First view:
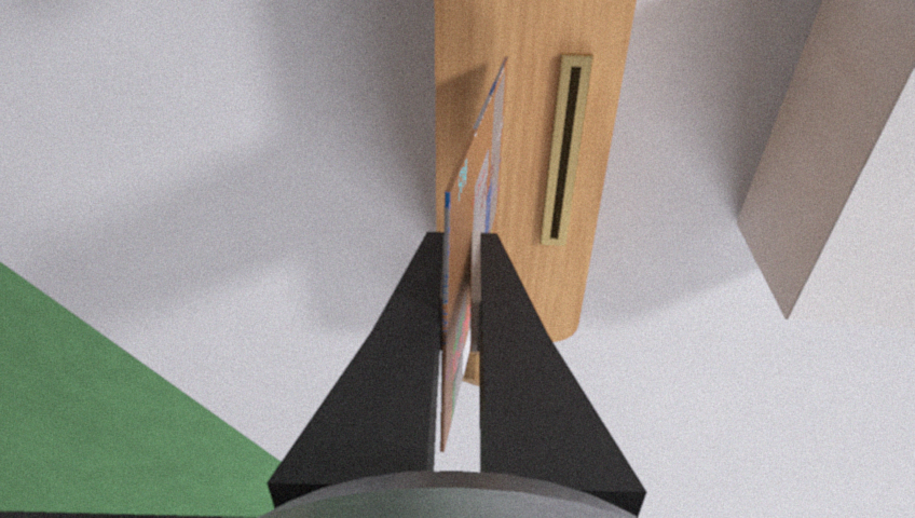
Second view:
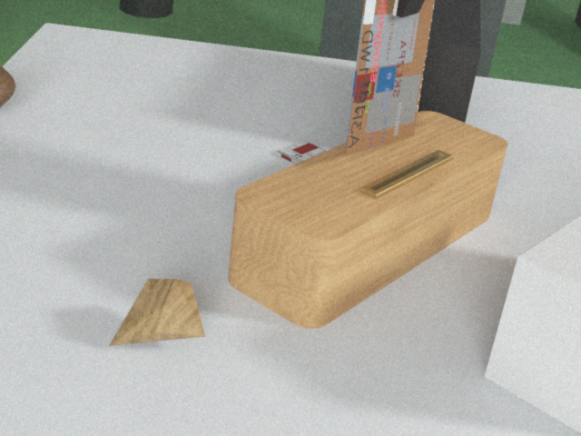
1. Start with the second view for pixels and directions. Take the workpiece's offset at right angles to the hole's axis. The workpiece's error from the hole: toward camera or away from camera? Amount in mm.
Away from camera, 12.4 mm.
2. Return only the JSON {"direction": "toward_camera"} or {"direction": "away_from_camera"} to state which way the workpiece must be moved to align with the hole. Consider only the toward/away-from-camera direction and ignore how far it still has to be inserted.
{"direction": "toward_camera"}
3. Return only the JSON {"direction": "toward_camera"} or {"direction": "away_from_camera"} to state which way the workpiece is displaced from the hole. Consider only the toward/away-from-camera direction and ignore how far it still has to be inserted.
{"direction": "away_from_camera"}
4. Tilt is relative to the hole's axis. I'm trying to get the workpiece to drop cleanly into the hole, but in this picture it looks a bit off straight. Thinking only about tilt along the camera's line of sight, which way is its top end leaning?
Away from the camera
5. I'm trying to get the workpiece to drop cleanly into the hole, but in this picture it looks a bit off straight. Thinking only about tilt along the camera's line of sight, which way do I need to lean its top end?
Toward the camera
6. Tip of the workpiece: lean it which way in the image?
Left
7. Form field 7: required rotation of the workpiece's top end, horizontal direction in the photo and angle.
Right, 2°
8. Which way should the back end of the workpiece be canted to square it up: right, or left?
It should be canted right.
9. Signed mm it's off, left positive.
14.3 mm
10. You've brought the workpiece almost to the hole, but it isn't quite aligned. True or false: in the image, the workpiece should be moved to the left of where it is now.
False
